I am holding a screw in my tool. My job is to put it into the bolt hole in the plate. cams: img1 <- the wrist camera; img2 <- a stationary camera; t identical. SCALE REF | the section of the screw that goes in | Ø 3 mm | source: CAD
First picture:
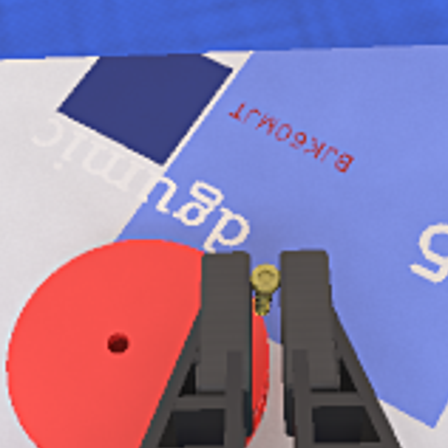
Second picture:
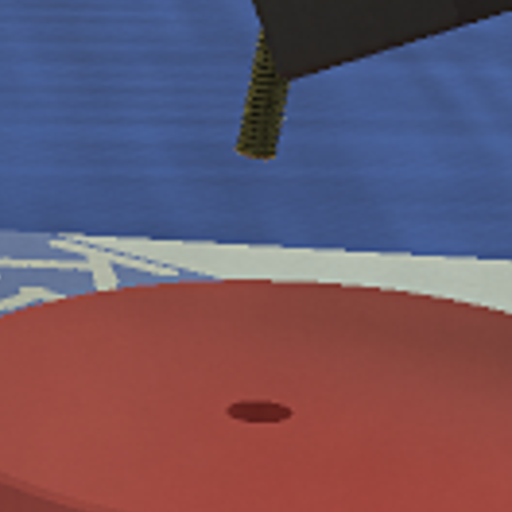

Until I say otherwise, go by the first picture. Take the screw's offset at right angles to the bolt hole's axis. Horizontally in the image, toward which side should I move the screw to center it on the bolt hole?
The left.
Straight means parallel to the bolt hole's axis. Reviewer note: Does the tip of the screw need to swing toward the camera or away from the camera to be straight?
The tip needs to swing 8° toward the camera.
